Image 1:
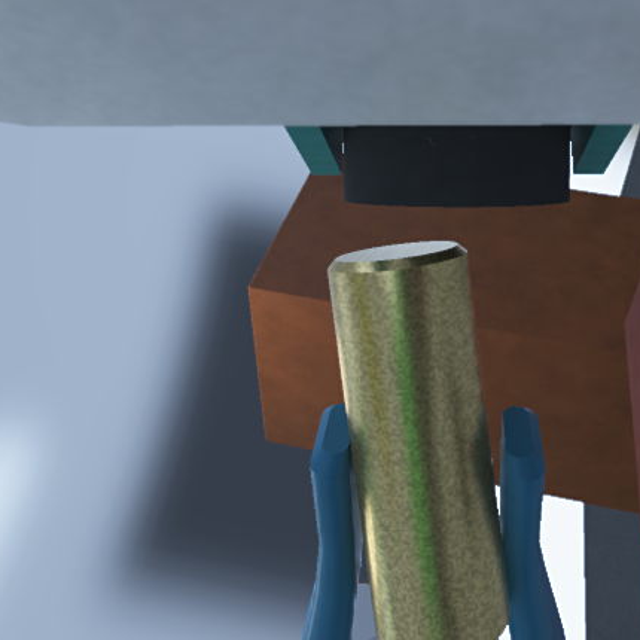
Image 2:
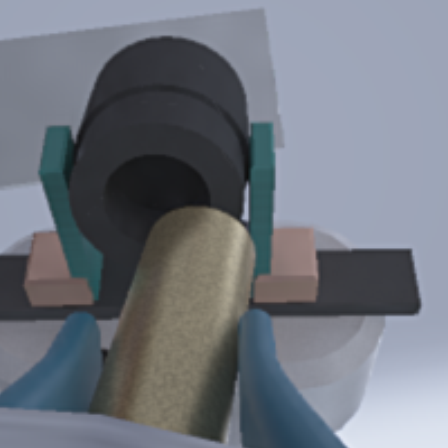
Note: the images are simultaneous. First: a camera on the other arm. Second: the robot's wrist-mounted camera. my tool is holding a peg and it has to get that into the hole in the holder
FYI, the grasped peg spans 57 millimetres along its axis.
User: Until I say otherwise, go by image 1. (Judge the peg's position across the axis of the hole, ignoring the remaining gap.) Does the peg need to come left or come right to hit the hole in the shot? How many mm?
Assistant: Right, 9.0 mm
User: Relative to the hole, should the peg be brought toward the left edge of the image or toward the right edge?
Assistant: It should be brought toward the right edge.
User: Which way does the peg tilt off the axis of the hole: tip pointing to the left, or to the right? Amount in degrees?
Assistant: left, 7°
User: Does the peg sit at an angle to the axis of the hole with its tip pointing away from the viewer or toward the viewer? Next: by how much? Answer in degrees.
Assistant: away, 1°
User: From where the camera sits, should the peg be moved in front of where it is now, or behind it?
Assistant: behind
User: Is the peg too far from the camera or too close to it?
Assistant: Too close to the camera, by 5.8 mm.
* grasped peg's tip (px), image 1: [396, 251]
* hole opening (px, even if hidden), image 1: [456, 199]
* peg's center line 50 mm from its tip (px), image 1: [437, 578]
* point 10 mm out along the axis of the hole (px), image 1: [456, 264]
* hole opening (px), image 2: [156, 201]
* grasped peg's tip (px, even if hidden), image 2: [201, 248]
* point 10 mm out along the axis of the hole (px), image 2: [152, 230]
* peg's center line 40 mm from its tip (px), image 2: [162, 408]
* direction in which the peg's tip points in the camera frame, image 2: [0.12, -0.49, 0.86]
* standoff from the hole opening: 7.2 mm
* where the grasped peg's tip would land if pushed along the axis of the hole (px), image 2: [202, 226]
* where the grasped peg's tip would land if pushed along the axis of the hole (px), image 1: [396, 202]
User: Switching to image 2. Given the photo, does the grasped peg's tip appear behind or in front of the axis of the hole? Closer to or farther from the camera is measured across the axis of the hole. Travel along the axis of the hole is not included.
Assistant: behind
